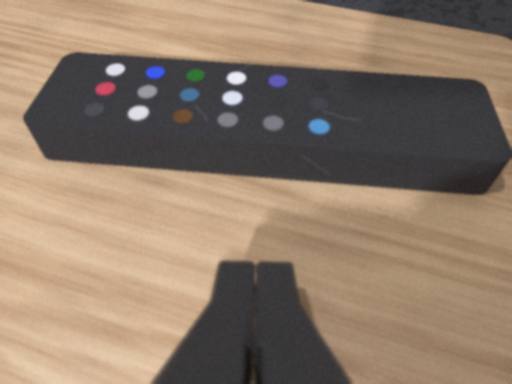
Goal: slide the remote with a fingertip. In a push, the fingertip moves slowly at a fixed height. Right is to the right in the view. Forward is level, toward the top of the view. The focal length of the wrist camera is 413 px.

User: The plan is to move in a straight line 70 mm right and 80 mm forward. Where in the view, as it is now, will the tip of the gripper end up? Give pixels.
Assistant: (431, 100)

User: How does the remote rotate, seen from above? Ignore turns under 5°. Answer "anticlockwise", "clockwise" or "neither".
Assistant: anticlockwise

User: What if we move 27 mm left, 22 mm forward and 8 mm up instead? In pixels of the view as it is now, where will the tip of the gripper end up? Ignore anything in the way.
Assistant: (162, 203)

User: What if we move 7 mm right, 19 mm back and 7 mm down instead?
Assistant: (279, 365)

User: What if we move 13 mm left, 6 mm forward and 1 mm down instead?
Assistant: (210, 268)

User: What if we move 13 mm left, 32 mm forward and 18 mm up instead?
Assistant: (210, 156)
